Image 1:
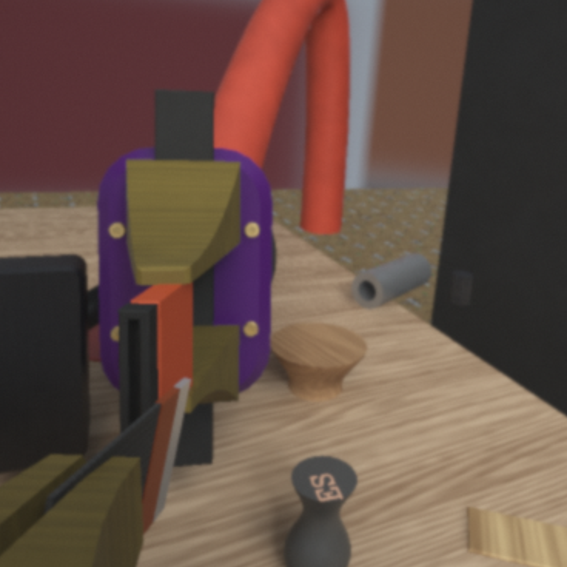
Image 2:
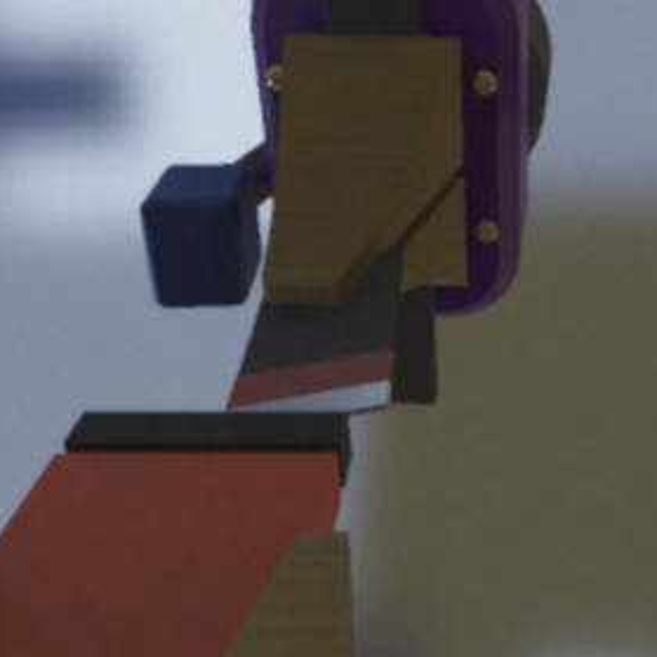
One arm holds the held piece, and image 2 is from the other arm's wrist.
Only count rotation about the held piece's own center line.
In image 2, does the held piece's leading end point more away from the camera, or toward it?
toward
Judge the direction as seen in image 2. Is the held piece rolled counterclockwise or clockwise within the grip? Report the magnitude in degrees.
10.9° counterclockwise
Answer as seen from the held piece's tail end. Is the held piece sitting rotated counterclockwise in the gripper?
no
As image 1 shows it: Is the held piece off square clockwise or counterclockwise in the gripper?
clockwise
